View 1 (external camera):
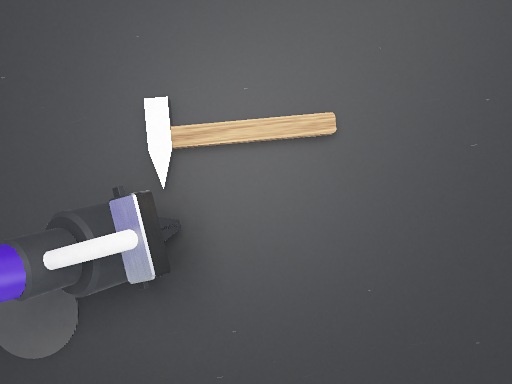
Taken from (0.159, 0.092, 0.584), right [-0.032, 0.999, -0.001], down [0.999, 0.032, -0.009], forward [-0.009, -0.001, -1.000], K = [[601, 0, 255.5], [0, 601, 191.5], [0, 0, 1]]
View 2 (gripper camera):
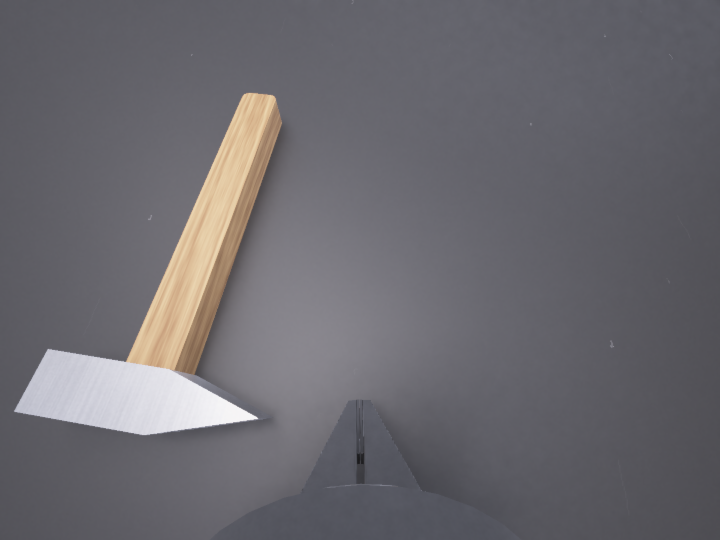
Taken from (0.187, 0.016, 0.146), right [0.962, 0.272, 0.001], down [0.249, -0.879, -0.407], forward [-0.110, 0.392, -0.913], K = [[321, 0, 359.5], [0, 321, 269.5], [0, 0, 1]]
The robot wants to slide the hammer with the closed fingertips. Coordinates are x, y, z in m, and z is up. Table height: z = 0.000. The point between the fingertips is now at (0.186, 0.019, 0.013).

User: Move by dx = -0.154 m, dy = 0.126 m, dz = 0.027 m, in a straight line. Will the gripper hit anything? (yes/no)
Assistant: no

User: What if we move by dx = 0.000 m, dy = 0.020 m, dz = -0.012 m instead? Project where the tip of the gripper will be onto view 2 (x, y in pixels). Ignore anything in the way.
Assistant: (371, 356)

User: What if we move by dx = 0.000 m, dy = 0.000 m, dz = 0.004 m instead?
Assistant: (359, 403)

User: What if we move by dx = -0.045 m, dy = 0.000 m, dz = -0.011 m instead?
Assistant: (258, 373)

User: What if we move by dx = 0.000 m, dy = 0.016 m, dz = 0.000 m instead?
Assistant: (370, 363)

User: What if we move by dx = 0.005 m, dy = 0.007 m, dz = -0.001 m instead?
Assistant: (376, 388)
